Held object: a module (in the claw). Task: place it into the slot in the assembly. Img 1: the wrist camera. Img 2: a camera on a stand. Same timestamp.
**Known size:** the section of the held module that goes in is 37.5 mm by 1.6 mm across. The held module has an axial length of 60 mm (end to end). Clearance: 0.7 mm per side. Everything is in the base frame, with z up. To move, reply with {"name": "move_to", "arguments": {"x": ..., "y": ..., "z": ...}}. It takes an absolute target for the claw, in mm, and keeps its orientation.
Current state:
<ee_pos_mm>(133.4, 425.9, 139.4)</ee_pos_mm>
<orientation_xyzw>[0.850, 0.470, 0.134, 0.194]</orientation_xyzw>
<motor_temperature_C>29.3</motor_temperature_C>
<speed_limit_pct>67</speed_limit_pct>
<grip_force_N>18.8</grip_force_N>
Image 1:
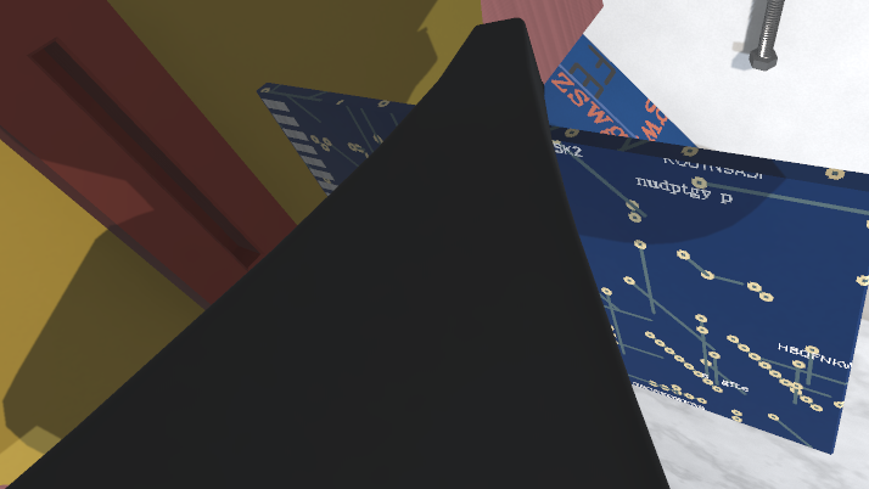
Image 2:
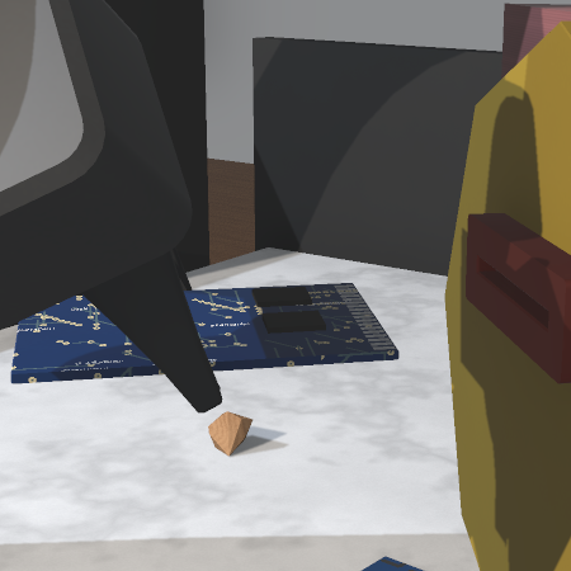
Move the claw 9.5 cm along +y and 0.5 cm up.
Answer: {"name": "move_to", "arguments": {"x": 133.4, "y": 520.9, "z": 144.4}}
